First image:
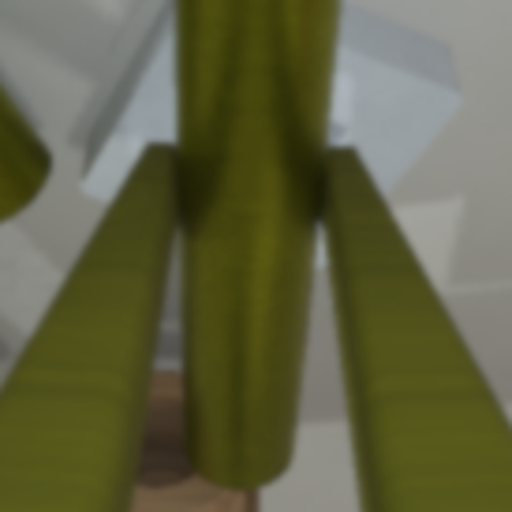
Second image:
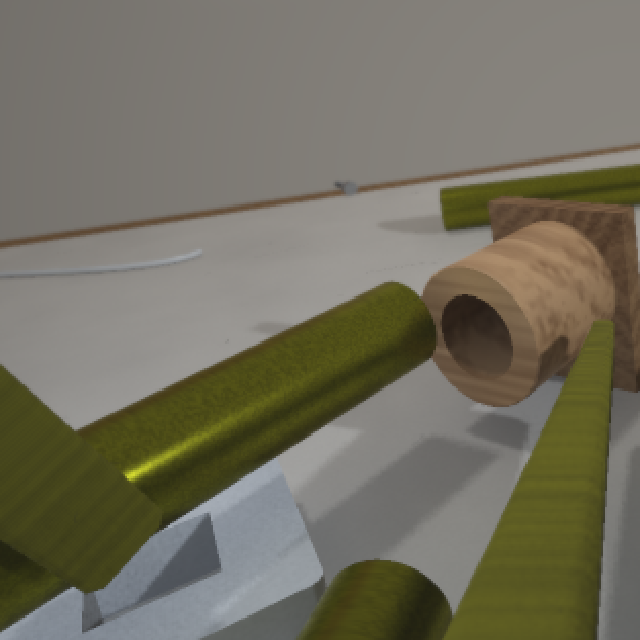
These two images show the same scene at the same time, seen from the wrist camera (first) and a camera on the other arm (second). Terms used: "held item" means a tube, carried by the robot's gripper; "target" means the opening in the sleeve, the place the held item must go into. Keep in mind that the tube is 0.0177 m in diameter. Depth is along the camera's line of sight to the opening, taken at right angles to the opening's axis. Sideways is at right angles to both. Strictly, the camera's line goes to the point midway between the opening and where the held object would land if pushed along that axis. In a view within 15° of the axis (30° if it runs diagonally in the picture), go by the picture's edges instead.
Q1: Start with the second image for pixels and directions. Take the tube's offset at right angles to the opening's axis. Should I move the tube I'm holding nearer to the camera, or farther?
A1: I should move it nearer.

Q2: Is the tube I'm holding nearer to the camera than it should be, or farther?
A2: It's farther than it should be.

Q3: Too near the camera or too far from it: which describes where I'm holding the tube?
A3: Too far from it.

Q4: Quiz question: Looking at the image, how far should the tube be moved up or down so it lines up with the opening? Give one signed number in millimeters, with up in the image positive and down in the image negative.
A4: -9.8 mm
